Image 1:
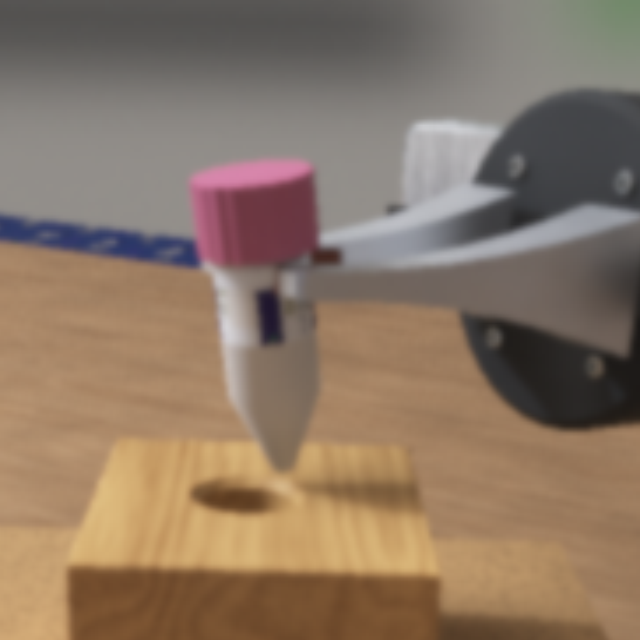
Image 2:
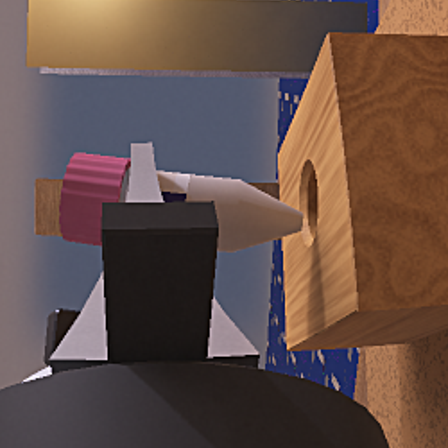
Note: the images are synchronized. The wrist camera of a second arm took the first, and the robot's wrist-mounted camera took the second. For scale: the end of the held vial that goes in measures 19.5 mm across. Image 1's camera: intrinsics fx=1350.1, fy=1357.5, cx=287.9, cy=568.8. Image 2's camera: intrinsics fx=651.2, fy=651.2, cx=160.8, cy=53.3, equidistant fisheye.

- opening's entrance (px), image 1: (247,494)
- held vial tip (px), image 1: (284,468)
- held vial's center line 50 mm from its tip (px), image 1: (258,235)
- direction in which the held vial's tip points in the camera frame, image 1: [0.10, 0.89, 0.45]
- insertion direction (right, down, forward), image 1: [-0.03, 0.92, 0.38]
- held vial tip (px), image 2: (302,222)
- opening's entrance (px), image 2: (307,203)
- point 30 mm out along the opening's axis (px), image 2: (200,203)
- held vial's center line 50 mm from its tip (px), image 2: (114,202)
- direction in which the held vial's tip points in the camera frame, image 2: [0.99, 0.09, -0.14]
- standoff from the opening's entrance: 3.6 mm
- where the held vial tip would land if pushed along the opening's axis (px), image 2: (315,221)
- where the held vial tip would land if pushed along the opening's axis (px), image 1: (283,484)
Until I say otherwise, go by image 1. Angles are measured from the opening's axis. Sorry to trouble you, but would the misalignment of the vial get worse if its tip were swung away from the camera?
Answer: Yes
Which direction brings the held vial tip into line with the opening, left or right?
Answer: left
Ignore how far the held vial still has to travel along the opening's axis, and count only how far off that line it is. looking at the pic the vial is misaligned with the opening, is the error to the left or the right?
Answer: to the right
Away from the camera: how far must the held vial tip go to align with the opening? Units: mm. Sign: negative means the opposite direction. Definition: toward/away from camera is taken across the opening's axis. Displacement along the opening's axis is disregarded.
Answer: -6.8
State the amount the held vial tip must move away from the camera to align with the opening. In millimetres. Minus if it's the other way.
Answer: -6.8
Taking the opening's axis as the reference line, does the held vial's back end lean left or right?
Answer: left
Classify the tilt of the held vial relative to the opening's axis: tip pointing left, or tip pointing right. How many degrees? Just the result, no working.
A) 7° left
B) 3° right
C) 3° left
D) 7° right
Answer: D
